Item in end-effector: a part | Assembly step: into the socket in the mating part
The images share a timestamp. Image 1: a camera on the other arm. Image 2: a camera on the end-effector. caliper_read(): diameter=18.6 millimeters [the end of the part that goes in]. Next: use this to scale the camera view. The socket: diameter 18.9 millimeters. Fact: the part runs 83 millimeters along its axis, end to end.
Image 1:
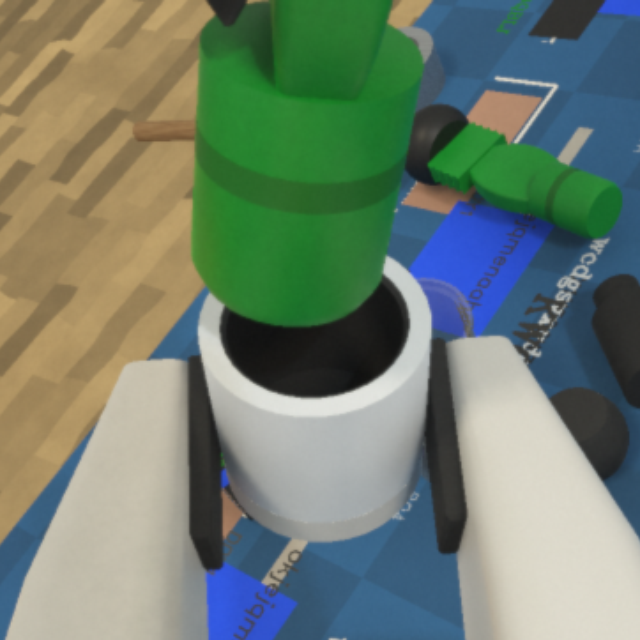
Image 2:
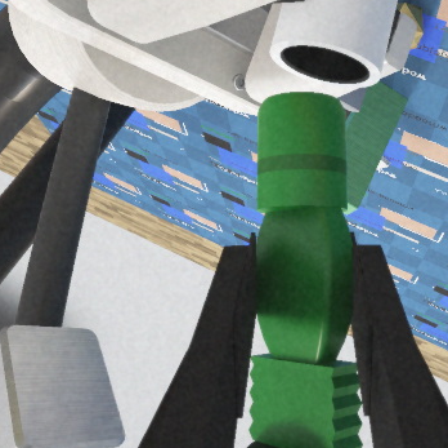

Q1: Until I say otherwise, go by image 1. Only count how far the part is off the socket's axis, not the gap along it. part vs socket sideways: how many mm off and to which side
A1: 2 mm, left
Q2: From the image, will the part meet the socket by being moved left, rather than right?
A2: No
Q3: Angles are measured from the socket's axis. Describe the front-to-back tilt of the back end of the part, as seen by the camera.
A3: Leaning away from the camera
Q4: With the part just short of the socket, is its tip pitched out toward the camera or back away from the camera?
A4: Out toward the camera
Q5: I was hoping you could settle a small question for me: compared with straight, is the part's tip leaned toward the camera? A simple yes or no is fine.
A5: Yes
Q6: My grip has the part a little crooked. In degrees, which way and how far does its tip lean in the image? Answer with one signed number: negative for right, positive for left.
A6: 10°
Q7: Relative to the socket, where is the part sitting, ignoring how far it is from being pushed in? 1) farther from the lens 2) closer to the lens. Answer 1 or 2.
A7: 2
